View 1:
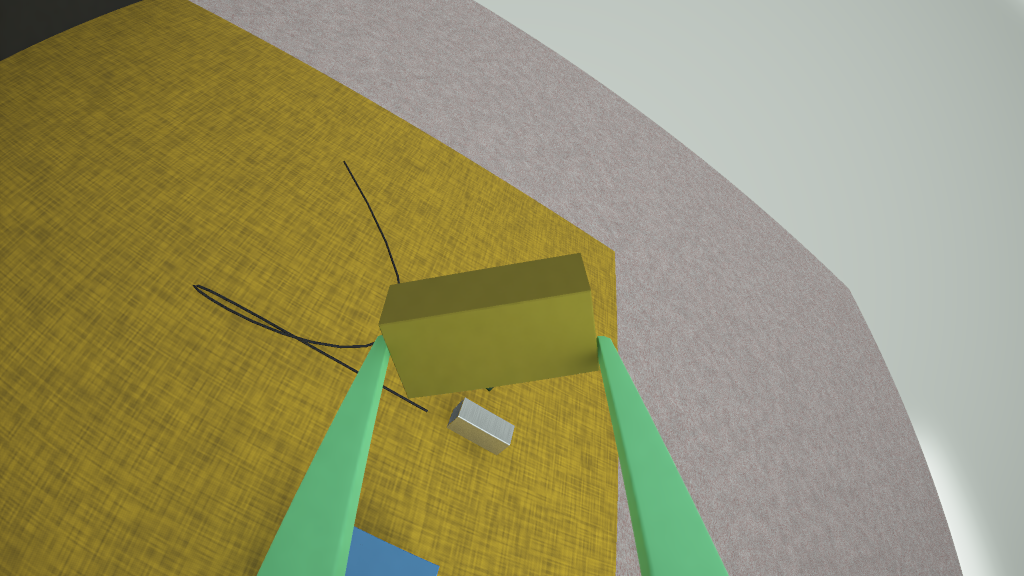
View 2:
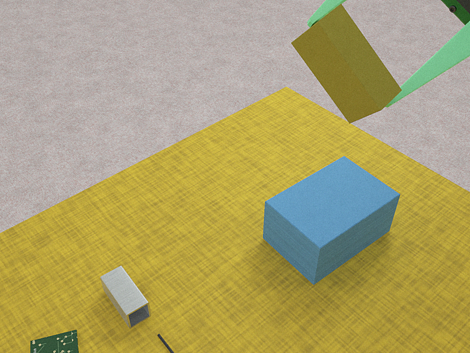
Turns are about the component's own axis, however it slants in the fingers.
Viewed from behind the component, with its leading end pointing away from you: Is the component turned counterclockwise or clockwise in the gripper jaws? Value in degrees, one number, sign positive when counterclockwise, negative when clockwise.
+12

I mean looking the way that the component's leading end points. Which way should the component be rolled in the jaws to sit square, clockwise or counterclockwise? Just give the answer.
Clockwise

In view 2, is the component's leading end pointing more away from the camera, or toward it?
Toward

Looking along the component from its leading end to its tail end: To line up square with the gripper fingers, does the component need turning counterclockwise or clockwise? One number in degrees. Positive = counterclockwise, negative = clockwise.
+12
